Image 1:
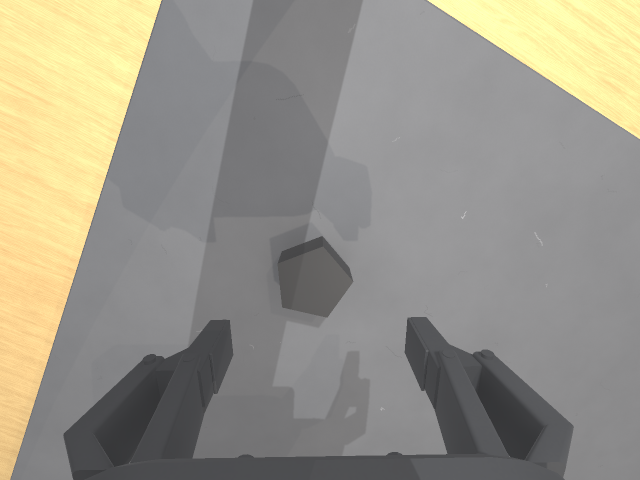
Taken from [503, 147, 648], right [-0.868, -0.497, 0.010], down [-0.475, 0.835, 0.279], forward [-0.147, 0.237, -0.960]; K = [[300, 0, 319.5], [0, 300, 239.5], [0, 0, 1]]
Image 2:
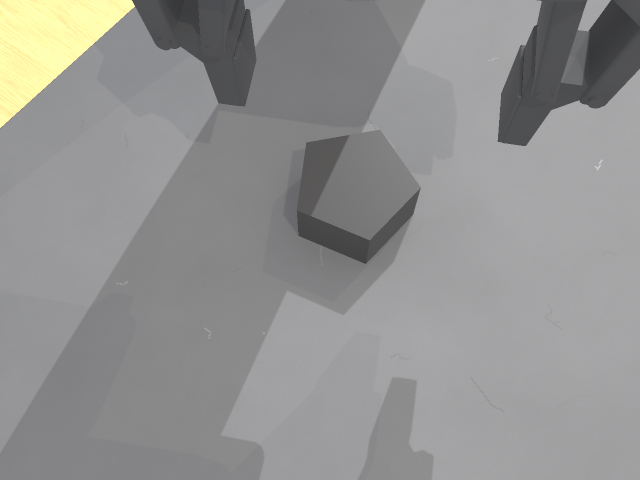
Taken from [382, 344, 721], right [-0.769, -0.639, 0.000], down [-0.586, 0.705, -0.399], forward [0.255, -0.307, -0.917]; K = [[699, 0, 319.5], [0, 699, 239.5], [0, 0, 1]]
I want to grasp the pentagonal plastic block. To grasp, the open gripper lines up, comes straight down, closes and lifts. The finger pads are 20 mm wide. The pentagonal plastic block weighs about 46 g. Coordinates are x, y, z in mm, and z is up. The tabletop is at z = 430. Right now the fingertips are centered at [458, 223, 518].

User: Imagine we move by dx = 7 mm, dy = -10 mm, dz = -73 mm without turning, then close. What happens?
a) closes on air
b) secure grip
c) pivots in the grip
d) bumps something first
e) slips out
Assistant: b

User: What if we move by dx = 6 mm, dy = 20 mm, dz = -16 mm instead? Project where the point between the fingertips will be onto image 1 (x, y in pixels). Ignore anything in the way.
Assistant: [292, 341]

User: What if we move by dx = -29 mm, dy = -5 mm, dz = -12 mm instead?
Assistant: [369, 339]
